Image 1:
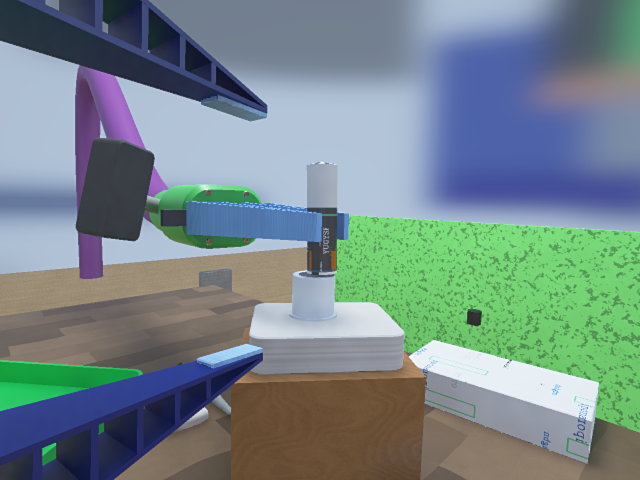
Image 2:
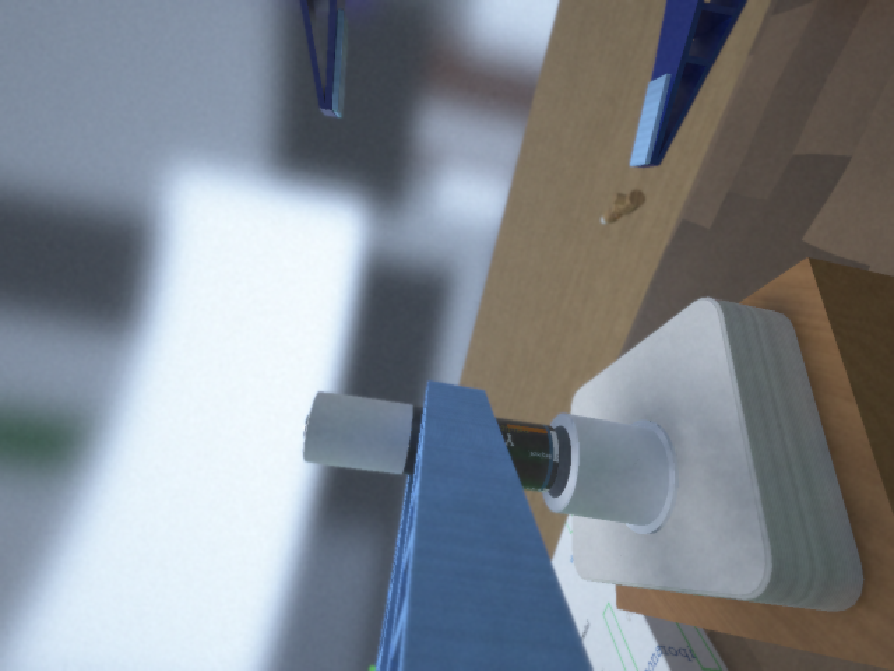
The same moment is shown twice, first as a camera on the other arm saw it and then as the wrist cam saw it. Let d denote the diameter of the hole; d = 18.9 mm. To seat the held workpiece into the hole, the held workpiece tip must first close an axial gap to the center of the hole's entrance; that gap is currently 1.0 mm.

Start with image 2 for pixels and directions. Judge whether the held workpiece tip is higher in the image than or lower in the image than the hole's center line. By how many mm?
0 mm
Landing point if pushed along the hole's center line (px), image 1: (321, 274)
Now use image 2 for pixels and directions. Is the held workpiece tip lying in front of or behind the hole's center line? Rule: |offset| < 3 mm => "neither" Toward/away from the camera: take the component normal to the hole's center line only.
Behind
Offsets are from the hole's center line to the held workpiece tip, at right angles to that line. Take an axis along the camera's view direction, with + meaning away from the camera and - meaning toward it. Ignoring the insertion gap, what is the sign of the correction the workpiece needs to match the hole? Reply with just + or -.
-
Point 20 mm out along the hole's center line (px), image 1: (314, 241)
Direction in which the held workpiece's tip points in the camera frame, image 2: [0.98, 0.17, 0.13]
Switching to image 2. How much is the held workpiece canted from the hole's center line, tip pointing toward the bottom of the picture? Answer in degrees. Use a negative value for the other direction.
-1
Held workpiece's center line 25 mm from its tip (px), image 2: (459, 446)
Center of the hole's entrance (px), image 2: (556, 460)
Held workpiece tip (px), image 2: (546, 458)
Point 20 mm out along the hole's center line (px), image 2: (484, 449)
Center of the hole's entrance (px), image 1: (313, 274)
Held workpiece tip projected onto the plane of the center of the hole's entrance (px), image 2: (550, 458)
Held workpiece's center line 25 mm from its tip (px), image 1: (321, 232)
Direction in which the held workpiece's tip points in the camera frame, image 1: [0.00, 1.00, 0.08]
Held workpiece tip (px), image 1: (321, 273)
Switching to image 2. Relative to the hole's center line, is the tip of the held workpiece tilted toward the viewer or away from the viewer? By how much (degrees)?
2° away
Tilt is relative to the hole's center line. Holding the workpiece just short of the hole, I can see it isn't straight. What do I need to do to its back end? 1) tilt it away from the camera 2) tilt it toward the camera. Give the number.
1
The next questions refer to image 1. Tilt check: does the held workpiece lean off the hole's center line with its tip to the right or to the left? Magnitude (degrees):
1° right
